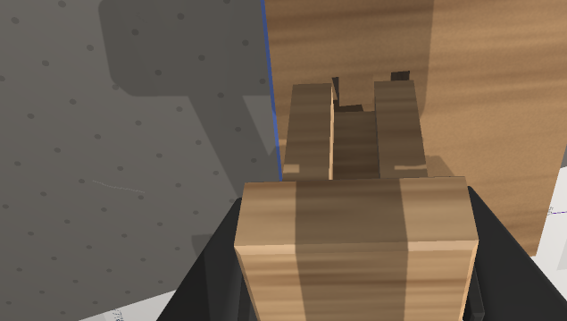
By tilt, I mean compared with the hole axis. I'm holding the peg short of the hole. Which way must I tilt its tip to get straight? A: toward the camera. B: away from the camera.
B
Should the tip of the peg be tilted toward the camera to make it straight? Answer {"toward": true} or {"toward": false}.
{"toward": false}
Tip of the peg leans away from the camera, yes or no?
No
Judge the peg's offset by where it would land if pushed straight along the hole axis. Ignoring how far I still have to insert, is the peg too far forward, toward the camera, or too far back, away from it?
It's too far forward.
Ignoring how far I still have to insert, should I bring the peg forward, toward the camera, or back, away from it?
I should bring it back.
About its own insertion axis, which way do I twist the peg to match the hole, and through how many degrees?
Clockwise, through 3 degrees.
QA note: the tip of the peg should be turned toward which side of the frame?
Left
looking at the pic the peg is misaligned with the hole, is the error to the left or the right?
to the left
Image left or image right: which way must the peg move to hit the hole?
Image right
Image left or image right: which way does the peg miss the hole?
Image left
